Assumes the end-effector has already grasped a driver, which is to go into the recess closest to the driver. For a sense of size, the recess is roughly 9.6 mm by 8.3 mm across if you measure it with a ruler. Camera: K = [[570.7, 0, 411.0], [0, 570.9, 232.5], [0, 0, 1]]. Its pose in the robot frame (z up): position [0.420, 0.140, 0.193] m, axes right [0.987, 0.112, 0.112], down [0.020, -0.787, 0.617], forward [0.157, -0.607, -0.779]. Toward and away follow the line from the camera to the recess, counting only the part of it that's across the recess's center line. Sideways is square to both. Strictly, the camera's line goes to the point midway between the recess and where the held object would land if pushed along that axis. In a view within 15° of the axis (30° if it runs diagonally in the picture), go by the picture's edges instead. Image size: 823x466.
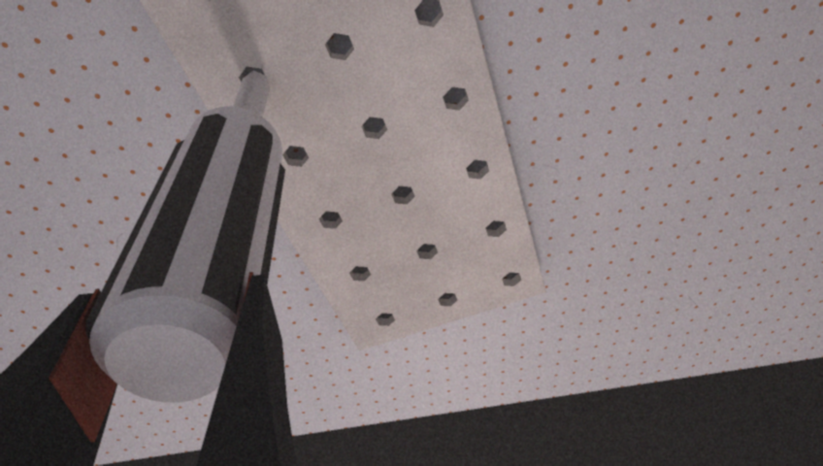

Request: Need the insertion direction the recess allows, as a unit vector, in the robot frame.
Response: [0.00, 0.00, -1.00]
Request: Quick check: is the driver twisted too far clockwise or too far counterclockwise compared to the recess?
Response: clockwise
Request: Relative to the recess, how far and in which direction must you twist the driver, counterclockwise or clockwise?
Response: Twist it 15° counterclockwise.
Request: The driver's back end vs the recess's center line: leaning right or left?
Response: Left
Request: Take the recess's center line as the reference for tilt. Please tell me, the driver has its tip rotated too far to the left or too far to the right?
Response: Too far to the right.
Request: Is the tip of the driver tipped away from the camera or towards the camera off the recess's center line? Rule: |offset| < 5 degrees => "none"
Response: none
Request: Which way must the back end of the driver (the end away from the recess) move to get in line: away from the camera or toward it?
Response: Away from the camera
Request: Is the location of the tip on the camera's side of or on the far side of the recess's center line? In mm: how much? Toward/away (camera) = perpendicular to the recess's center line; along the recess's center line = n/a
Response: Camera's side, 0.6 mm
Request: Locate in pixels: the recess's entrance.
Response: (253, 79)
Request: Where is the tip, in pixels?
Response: (256, 83)
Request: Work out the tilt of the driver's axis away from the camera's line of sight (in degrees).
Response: 23 degrees
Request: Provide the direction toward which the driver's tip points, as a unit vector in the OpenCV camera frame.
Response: [-0.10, -0.58, 0.81]
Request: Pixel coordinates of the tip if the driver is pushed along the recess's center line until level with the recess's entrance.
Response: (257, 79)
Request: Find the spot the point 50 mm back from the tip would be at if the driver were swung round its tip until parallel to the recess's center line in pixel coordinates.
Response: (237, 164)
